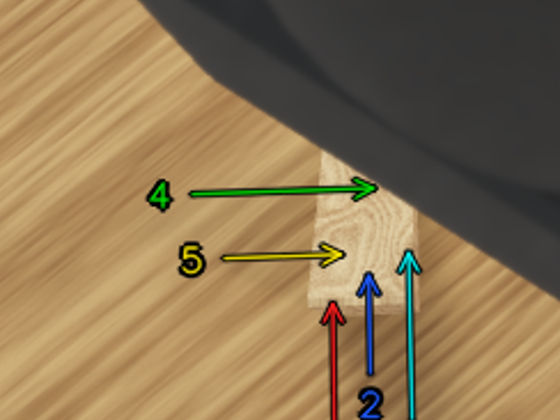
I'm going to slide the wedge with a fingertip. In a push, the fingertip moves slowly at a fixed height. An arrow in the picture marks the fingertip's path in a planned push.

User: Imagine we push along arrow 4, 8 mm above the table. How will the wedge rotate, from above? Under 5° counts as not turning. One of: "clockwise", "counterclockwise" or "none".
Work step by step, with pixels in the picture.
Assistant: The push goes from (191, 194) to (373, 188).
In the picture, it goes mostly right.
The center of mass is at (367, 250).
The push's line passes above the center of mass.
Pushing right, above the center of mass, turns it clockwise.
Answer: clockwise
